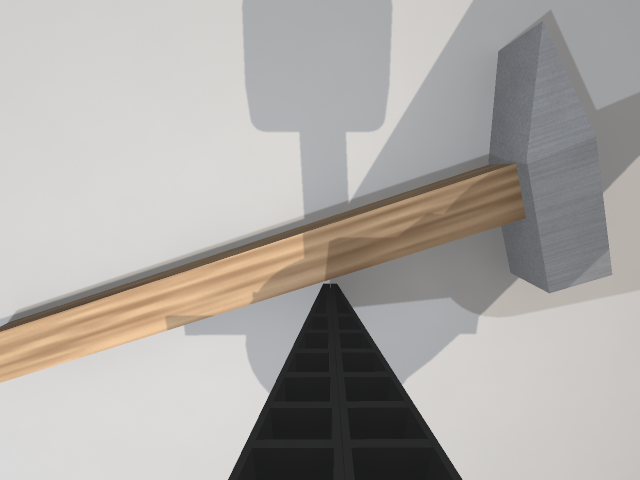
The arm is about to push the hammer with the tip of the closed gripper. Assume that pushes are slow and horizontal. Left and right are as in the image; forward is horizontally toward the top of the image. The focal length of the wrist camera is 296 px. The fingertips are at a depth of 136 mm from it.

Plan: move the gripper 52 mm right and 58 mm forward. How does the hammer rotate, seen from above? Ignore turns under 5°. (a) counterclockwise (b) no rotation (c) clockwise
c

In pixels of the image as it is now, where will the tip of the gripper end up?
(454, 168)

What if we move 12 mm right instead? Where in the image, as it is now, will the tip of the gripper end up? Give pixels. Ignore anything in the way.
(356, 298)

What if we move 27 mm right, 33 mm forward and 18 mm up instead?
(403, 236)

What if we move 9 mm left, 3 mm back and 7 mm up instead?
(310, 310)

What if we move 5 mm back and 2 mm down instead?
(329, 307)
